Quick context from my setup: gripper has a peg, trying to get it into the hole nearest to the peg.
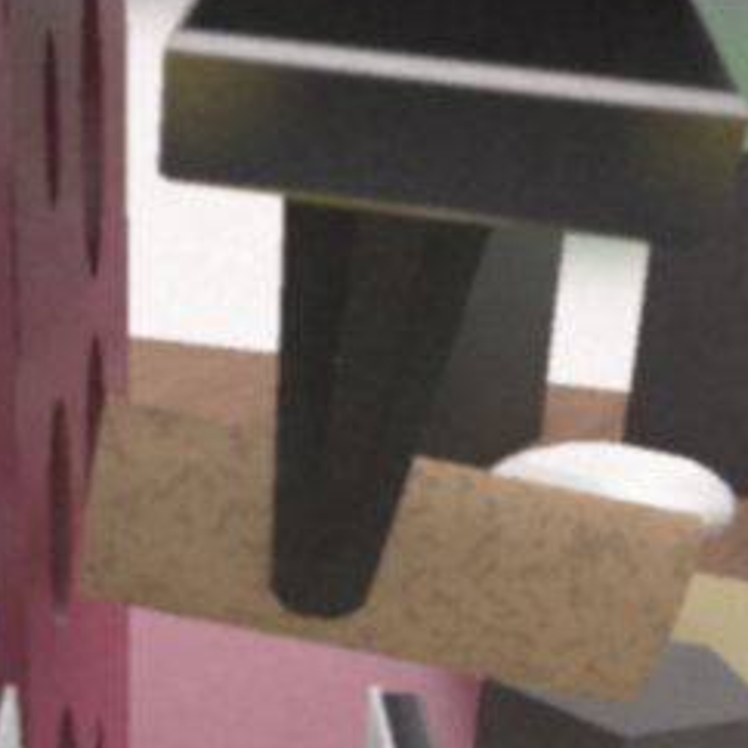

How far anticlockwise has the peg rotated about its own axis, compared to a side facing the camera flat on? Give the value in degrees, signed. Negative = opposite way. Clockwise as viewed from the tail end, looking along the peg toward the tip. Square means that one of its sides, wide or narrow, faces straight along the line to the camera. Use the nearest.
25
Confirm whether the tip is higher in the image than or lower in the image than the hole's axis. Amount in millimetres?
1.7 mm higher
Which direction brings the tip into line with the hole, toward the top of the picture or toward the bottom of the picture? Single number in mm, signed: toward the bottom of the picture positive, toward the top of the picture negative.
1.7
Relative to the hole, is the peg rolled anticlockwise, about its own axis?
yes
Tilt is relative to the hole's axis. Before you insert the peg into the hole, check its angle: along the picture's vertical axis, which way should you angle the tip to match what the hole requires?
Down
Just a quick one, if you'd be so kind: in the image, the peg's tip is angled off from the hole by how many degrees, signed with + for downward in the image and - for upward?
-8°
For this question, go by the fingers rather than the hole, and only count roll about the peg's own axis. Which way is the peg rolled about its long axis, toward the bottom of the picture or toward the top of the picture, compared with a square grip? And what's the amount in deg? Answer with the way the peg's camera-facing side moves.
13 deg up
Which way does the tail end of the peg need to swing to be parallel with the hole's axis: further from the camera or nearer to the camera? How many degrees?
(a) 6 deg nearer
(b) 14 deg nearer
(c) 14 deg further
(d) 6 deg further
a
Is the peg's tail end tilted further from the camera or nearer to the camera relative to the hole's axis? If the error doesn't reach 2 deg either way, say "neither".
further
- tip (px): (92, 500)
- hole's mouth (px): (60, 514)
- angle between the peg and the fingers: 95 deg
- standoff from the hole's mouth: 3.9 mm
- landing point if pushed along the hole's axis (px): (57, 498)
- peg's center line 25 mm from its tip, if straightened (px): (326, 511)
